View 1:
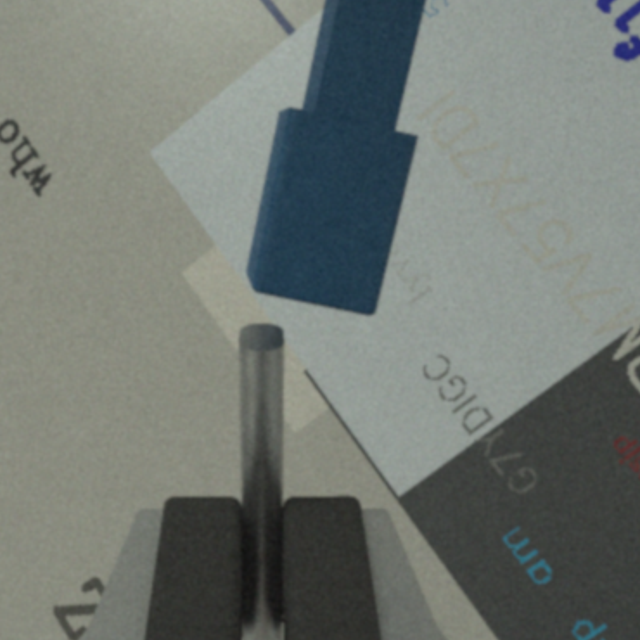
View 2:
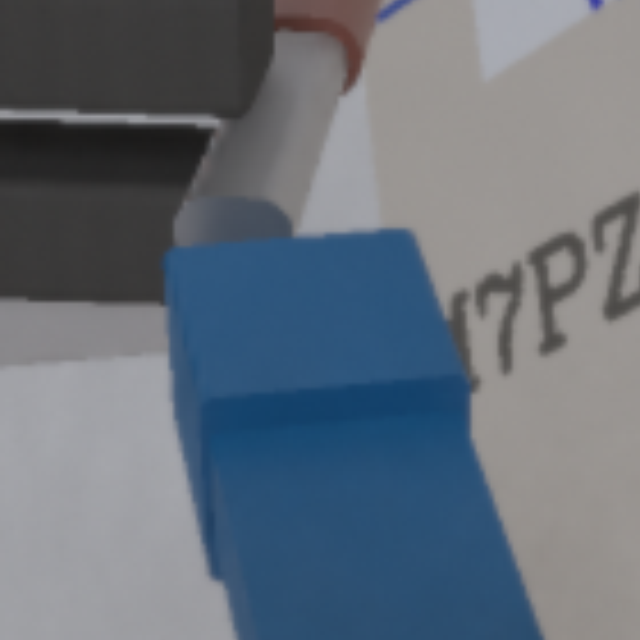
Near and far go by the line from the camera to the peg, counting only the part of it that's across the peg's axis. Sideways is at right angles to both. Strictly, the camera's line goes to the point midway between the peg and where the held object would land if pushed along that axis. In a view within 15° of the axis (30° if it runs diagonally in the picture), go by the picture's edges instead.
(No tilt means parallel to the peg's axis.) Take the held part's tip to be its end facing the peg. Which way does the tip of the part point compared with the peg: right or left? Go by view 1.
Left
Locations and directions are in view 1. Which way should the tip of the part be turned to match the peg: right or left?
Right
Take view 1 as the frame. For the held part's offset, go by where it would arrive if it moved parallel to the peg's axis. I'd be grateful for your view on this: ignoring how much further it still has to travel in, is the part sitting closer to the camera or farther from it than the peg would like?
farther
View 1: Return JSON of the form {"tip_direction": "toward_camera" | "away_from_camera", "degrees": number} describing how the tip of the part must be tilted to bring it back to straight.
{"tip_direction": "away_from_camera", "degrees": 14}
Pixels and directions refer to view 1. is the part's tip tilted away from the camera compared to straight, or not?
no
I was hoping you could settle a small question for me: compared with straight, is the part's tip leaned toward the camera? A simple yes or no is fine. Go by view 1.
Yes
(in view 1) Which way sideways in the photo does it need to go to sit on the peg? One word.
left
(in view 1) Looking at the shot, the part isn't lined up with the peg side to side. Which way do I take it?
Left
